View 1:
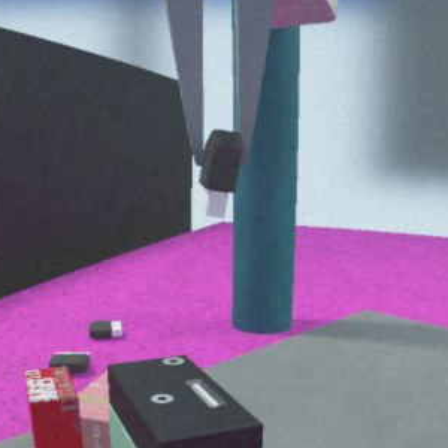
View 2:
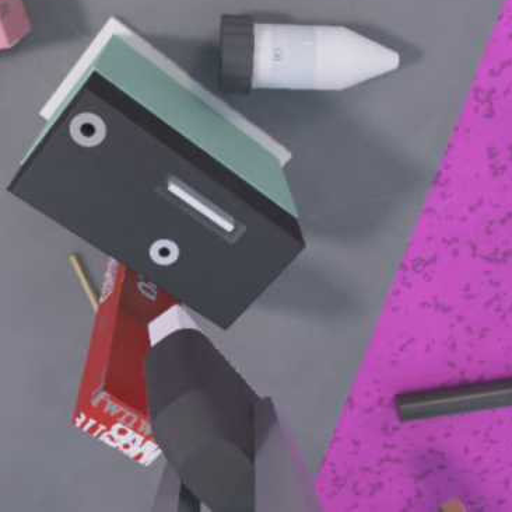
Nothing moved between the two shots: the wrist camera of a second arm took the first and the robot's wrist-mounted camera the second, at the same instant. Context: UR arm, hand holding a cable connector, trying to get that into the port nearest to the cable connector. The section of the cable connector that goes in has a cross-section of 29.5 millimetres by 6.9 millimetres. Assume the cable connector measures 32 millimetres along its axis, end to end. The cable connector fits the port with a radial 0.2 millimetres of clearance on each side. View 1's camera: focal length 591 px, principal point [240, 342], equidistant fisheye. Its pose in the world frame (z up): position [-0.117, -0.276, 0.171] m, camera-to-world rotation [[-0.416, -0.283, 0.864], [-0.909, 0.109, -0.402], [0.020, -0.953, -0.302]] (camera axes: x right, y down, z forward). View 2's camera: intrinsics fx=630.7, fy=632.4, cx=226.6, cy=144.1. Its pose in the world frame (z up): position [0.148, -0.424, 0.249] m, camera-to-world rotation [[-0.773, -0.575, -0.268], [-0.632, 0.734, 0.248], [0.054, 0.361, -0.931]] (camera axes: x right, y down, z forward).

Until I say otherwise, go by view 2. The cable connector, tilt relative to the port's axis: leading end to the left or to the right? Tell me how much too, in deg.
Left, 8.5°
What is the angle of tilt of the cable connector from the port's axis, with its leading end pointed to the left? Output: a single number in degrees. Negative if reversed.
8.5
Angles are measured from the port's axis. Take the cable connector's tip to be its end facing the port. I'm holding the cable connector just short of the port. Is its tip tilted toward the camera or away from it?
Away from the camera.
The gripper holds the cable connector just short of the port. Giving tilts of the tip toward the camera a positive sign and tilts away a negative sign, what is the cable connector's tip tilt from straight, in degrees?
-3.4°
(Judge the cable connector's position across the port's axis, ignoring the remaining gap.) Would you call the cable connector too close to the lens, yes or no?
Yes
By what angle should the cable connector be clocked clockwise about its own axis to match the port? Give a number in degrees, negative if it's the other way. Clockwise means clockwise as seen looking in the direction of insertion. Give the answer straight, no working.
-16.7
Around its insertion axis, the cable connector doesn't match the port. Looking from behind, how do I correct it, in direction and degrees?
Counter-clockwise by 16.7°
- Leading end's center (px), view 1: [211, 212]
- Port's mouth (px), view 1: [205, 392]
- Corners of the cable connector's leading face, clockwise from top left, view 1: [200, 206], [216, 209], [224, 218], [205, 215]
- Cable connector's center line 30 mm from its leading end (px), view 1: [225, 135]
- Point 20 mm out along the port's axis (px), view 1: [205, 345]
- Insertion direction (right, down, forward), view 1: [-0.02, 0.95, 0.30]
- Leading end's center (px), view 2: [207, 364]
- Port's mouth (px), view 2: [201, 209]
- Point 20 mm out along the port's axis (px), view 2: [202, 243]
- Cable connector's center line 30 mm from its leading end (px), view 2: [242, 491]
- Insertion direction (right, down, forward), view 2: [-0.05, -0.36, 0.93]
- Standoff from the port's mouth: 72.7 mm
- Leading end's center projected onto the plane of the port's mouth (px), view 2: [201, 197]
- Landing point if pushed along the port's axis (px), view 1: [210, 389]
